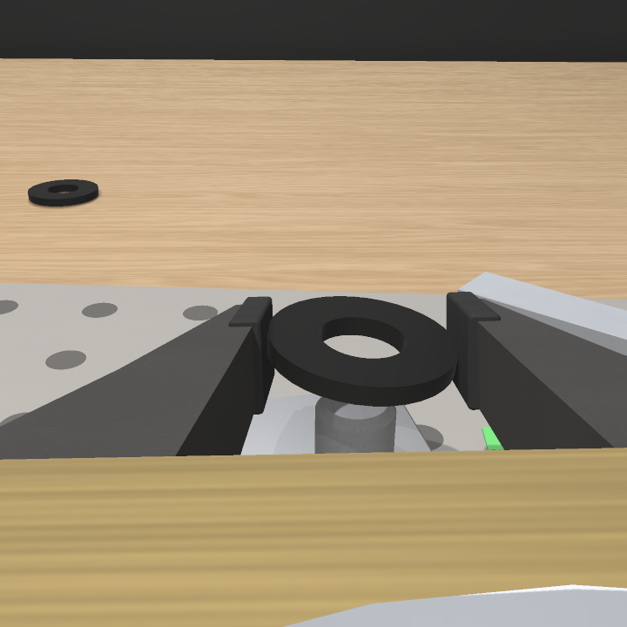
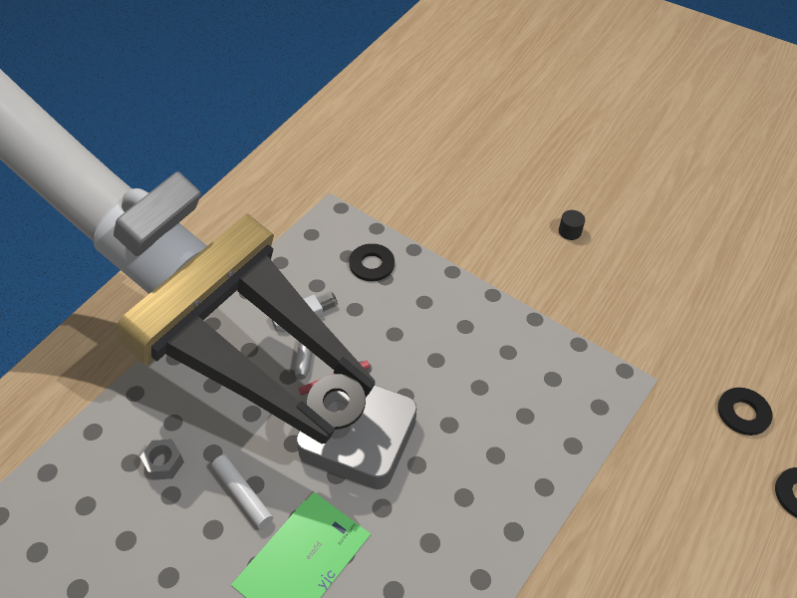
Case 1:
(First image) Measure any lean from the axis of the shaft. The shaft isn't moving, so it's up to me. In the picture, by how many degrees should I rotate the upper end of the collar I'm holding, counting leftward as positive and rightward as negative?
5.2°
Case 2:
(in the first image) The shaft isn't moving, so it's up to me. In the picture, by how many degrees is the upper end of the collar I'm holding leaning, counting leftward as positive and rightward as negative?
-5.2°
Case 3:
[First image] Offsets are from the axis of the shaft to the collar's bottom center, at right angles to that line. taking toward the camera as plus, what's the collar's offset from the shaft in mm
-0.7 mm
